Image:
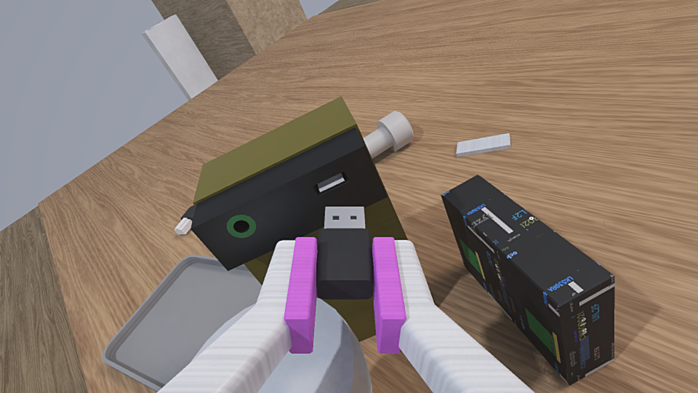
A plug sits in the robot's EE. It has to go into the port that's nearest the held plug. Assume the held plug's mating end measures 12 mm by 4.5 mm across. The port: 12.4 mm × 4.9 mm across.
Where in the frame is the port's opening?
[330, 184]
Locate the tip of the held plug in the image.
[344, 211]
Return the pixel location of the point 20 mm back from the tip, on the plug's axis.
[344, 257]
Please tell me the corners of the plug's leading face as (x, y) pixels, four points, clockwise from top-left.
[325, 206], [364, 206], [363, 217], [325, 217]
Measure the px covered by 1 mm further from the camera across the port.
2.4
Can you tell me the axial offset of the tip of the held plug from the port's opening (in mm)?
18.9
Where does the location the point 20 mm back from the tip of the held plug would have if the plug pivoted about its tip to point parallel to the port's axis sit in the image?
[358, 253]
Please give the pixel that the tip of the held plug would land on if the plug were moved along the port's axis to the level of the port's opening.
[335, 181]
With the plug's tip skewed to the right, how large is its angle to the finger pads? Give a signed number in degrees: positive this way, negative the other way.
0
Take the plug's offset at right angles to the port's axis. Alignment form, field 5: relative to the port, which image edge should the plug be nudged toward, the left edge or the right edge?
Left edge
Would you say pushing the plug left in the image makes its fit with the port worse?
No
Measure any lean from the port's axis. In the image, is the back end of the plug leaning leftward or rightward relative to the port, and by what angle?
Leftward, 11°
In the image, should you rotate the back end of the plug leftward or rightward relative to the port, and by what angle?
Rightward, 11°
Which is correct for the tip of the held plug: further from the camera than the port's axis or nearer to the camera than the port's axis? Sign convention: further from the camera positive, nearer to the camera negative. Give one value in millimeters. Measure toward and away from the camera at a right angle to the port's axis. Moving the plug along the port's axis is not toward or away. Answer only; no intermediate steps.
-0.5
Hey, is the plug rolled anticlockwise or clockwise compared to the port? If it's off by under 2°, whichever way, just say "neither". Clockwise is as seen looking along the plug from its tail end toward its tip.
Clockwise
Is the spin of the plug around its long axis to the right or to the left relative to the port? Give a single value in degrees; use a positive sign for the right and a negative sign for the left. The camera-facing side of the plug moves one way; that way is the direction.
+23
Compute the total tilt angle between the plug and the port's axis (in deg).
11
